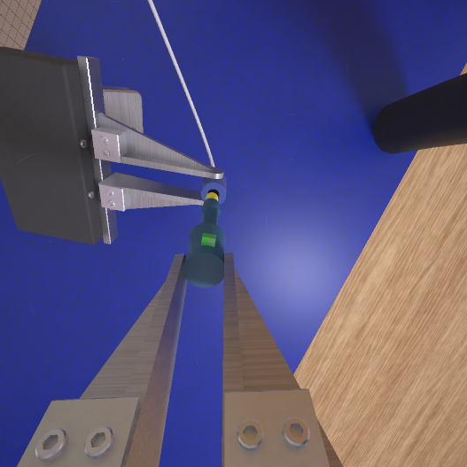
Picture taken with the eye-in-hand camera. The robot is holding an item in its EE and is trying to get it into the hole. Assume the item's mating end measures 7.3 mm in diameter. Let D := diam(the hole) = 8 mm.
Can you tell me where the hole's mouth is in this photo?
[213, 194]
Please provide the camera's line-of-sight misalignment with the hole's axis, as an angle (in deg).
24
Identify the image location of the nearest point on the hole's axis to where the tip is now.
[212, 201]
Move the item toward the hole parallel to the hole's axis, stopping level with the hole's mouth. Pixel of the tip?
[213, 191]
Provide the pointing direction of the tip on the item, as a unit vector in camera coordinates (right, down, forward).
[-0.04, -0.55, 0.83]
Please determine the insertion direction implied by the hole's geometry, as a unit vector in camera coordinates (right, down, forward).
[-0.02, -0.58, 0.81]
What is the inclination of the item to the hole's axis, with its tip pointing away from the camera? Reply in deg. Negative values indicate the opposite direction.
+2
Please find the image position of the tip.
[212, 197]
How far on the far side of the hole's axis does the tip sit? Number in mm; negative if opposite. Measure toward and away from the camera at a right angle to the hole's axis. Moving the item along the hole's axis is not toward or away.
-2
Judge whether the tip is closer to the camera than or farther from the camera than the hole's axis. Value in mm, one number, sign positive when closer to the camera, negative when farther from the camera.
+2
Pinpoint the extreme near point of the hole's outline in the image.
[214, 189]
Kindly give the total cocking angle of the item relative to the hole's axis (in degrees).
3
